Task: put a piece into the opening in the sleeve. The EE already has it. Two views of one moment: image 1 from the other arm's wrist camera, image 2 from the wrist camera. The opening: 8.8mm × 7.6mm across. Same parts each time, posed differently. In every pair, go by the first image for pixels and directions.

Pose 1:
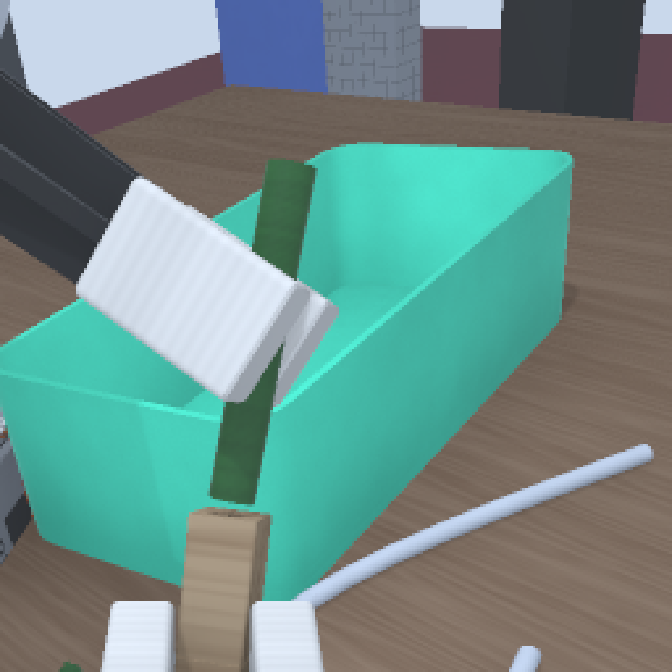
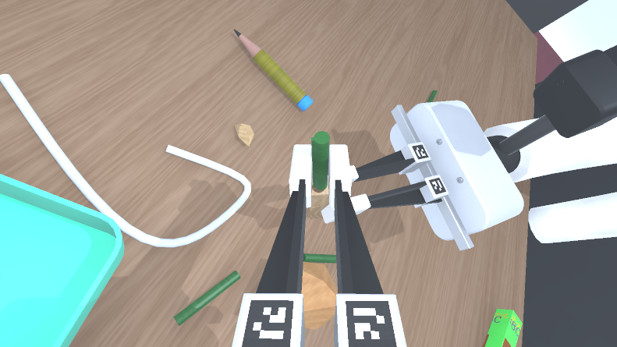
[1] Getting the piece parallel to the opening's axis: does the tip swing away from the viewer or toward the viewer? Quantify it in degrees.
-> toward, 1°
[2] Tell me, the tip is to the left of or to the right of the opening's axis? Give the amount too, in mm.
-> 0 mm
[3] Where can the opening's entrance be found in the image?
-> (231, 513)

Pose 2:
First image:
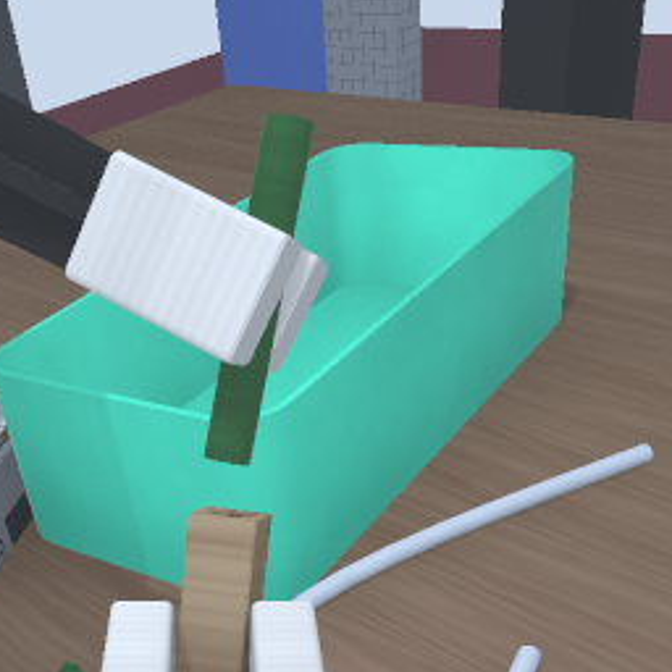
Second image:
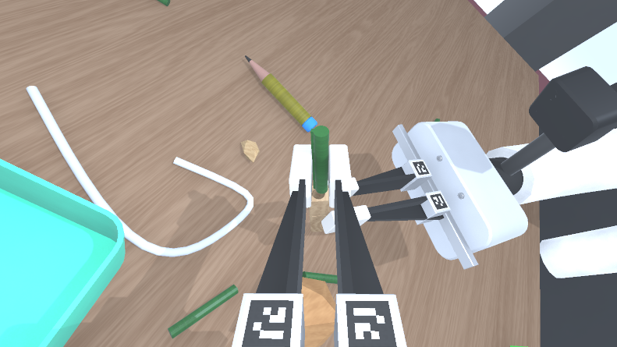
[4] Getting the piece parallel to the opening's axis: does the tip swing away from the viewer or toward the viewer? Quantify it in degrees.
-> toward, 1°
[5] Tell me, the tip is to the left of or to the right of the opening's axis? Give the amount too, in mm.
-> left, 2 mm
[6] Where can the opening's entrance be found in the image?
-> (231, 513)

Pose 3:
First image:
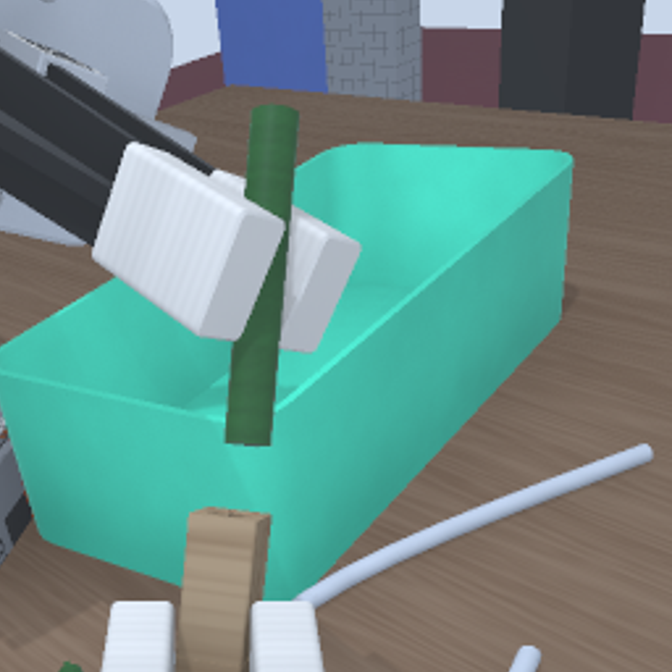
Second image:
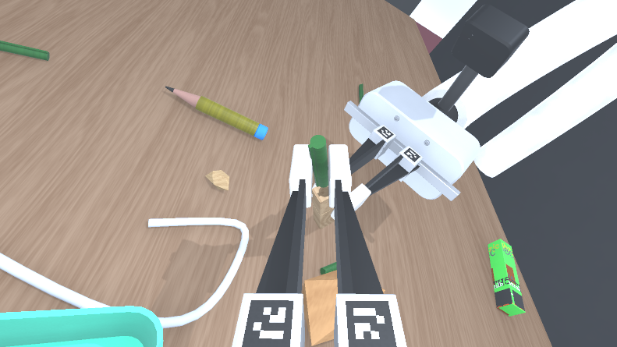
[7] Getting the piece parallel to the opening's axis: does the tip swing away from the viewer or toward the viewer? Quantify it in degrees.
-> away, 6°
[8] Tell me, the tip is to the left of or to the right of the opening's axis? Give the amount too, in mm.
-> right, 1 mm
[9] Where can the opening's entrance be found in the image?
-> (231, 513)

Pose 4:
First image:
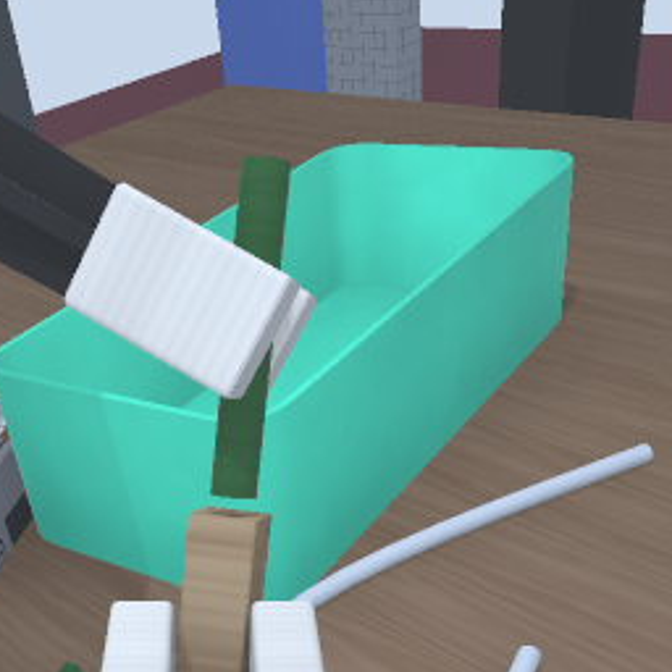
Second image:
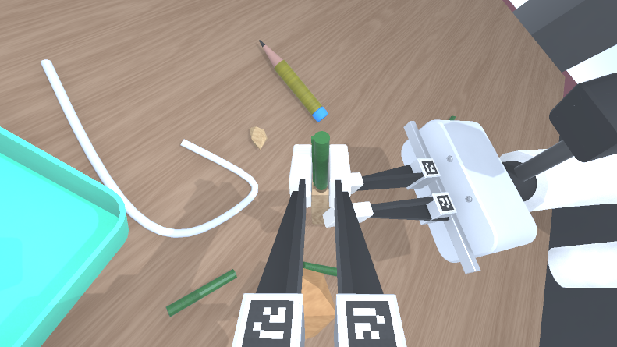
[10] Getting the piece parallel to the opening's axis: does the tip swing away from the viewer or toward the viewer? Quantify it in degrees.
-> 0°
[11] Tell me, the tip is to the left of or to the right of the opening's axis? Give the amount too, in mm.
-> 0 mm
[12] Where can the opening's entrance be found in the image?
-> (231, 513)
